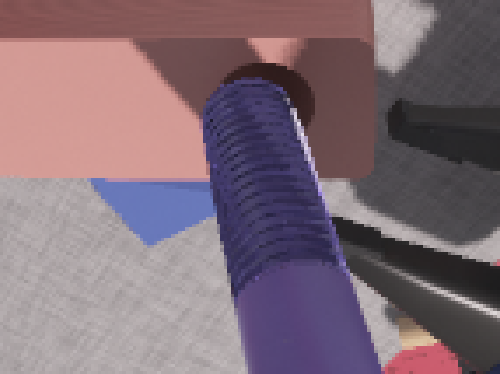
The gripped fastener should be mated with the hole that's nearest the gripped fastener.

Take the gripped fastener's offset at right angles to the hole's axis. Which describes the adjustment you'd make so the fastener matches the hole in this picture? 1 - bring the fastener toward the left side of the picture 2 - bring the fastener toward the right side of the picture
2
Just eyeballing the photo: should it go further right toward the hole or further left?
It should go further right.
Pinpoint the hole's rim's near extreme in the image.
(271, 62)
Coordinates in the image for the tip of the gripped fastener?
(247, 116)
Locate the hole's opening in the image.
(265, 104)
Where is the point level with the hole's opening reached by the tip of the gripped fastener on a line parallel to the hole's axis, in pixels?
(248, 108)
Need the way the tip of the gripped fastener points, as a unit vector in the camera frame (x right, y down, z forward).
[-0.24, -0.51, 0.82]
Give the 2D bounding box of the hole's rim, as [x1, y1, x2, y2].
[216, 62, 314, 145]
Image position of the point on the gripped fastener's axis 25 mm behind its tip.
(266, 192)
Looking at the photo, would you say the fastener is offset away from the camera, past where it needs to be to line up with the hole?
Yes
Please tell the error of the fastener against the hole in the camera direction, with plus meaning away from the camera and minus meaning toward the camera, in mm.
+1 mm
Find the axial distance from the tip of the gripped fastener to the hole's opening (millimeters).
3
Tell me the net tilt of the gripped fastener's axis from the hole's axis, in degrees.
13
